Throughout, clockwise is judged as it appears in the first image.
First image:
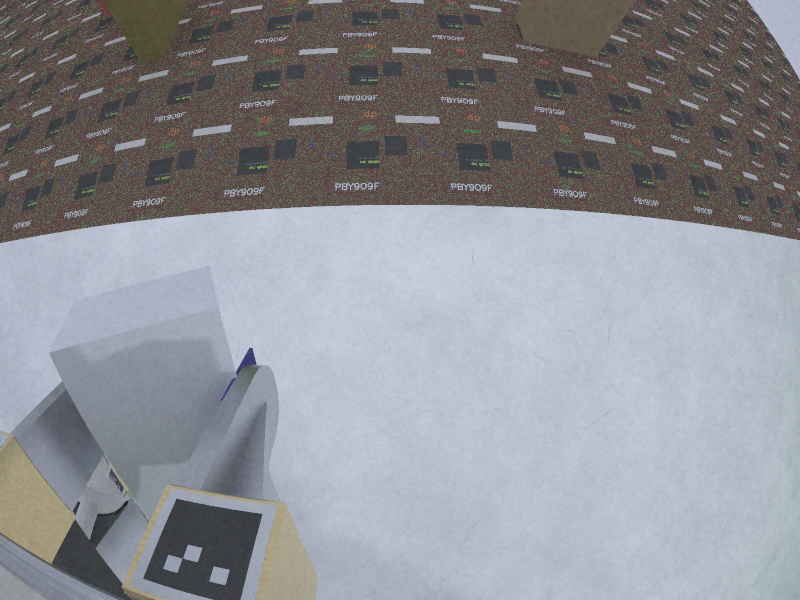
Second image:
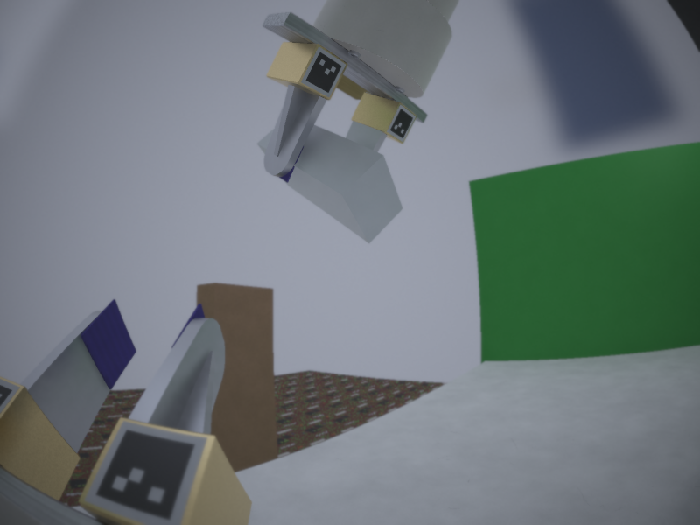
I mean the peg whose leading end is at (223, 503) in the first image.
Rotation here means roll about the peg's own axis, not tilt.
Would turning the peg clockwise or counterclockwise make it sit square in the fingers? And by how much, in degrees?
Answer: clockwise, 30°
